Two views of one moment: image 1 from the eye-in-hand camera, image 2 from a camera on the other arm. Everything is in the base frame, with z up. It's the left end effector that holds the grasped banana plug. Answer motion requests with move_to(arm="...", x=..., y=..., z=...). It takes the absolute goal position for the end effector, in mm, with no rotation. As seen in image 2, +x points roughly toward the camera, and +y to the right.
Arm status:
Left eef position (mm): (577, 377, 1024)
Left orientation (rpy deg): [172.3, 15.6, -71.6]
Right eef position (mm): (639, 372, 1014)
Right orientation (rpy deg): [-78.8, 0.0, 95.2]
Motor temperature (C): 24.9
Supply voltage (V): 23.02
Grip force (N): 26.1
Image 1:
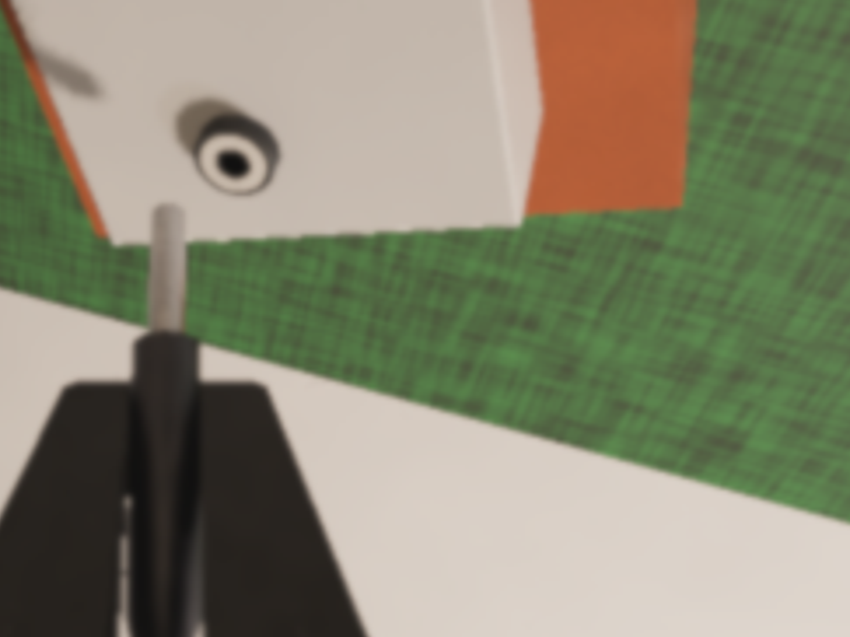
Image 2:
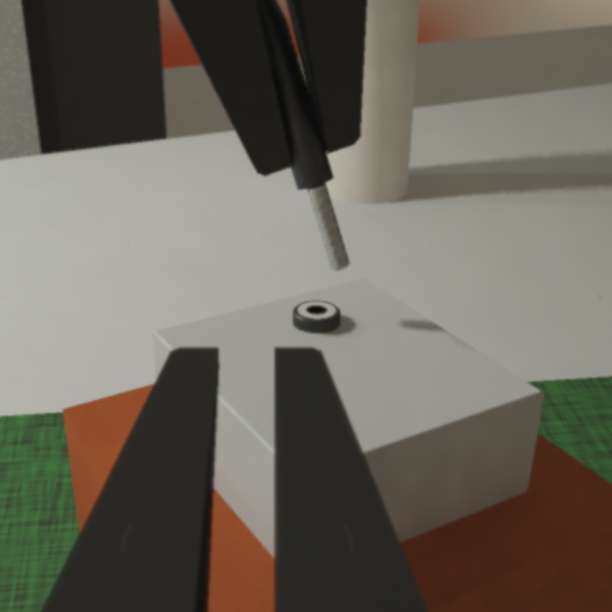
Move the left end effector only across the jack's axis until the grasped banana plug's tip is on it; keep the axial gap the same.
move_to(arm="left", x=580, y=372, z=1024)

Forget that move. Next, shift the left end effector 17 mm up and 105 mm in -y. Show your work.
Now at (577, 377, 1024)
Move by (0, -105, 17)
x: 577 + 0 = 577
y: 377 - 105 = 272
z: 1024 + 17 = 1041
Answer: move_to(arm="left", x=577, y=272, z=1041)
